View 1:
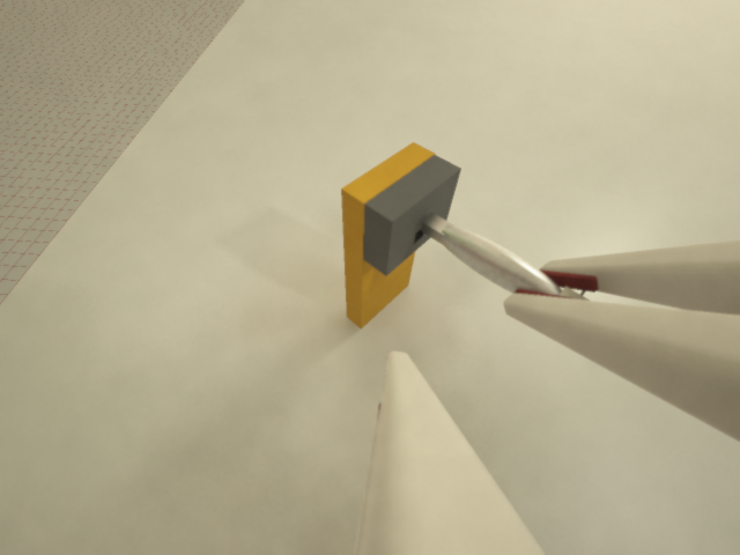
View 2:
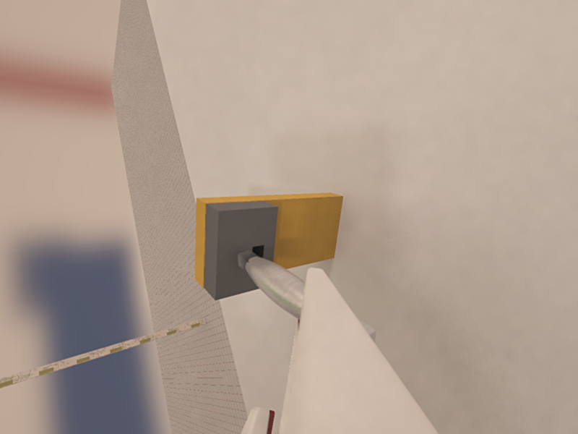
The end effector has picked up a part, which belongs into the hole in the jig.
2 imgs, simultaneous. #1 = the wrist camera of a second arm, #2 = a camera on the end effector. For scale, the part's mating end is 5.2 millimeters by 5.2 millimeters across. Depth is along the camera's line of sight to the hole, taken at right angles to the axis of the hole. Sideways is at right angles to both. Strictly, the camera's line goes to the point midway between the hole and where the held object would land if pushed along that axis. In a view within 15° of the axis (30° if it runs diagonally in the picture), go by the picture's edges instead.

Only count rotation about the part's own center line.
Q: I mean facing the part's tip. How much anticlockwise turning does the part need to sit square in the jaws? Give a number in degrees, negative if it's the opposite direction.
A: 9

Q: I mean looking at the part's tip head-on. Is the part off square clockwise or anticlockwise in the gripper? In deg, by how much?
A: clockwise, 9 degrees
